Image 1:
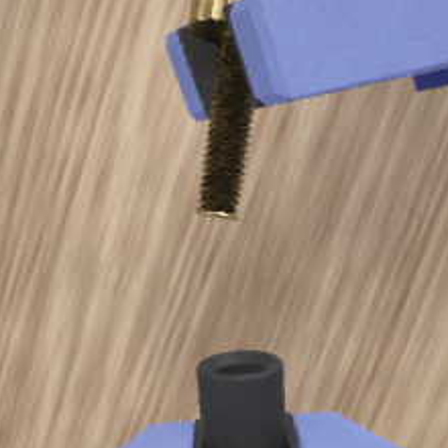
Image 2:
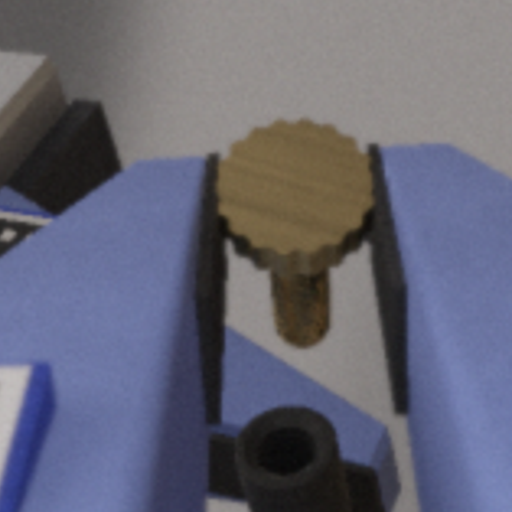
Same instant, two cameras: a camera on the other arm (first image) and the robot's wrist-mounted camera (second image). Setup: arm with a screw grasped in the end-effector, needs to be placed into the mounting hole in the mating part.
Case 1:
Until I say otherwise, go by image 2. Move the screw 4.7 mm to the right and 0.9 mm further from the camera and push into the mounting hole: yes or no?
No. That move goes the wrong way. Swing the screw's rear end 4 degrees to the left and 18 degrees further from the camera, pivoting on its leading end. Shift the screw 4.7 mm to the left and 0.9 mm further from the camera. Then slide it straight in.
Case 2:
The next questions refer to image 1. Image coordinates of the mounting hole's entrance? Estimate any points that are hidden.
(239, 363)
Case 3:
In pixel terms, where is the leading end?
(216, 217)
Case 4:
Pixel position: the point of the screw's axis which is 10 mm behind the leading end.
(228, 139)
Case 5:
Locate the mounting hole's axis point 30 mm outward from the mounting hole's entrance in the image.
(223, 131)
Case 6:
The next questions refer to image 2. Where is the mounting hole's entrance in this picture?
(285, 443)
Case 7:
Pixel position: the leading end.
(302, 324)
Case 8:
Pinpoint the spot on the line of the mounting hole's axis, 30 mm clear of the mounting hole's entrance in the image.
(238, 251)
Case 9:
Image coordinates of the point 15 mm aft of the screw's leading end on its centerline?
(298, 251)
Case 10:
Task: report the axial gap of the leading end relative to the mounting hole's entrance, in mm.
19.0
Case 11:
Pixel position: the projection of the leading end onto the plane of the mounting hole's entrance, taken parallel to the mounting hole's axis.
(326, 440)
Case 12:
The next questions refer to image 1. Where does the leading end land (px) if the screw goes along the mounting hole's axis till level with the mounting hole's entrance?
(226, 353)
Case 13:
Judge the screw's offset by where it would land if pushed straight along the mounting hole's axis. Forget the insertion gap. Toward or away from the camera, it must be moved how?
Toward the camera
